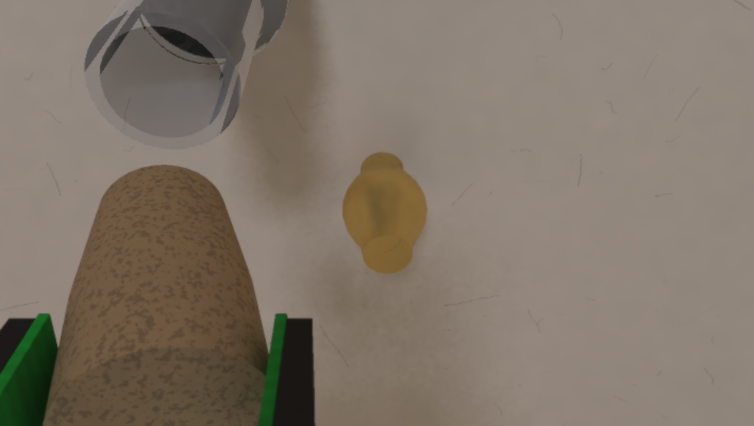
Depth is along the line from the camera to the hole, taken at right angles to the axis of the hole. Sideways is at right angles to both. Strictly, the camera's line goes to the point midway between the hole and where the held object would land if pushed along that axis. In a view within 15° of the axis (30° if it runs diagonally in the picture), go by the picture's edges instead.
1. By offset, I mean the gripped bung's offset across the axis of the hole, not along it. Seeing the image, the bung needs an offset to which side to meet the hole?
The left
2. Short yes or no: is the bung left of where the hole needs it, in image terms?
No
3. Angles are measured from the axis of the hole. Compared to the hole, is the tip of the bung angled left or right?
Left.
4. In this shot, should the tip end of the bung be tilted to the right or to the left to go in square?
It should be tilted to the right.
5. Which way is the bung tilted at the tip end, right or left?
Left
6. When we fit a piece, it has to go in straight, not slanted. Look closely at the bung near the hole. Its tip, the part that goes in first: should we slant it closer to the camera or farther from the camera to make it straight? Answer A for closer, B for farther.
A
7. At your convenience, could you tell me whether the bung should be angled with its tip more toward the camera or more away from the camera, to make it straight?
Toward
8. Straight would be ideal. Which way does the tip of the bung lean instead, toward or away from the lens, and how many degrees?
Away from the lens, 6°
